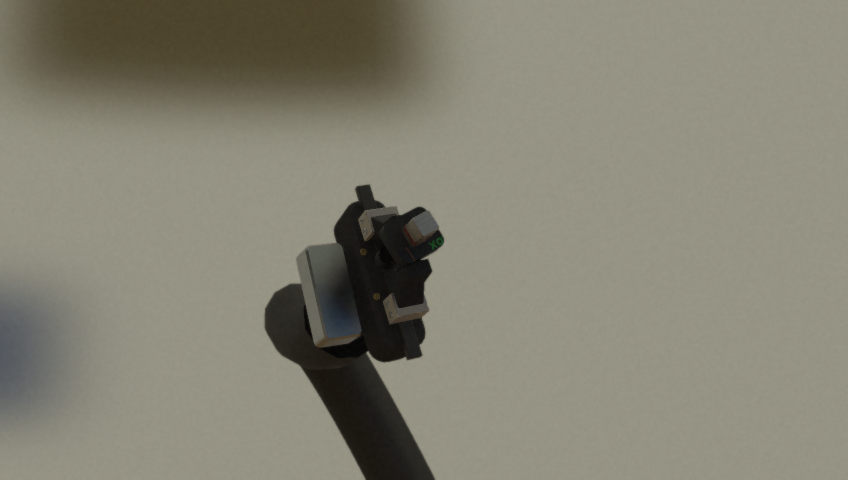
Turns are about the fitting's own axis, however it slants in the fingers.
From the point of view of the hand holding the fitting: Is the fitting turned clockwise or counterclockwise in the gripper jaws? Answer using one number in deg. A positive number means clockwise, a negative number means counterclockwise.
17.2
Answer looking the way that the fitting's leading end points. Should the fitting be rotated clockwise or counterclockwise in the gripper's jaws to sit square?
counterclockwise
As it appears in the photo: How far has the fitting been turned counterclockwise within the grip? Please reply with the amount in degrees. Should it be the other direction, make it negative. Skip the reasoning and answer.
17.2
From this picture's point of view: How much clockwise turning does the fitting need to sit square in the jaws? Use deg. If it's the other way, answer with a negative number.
17.2
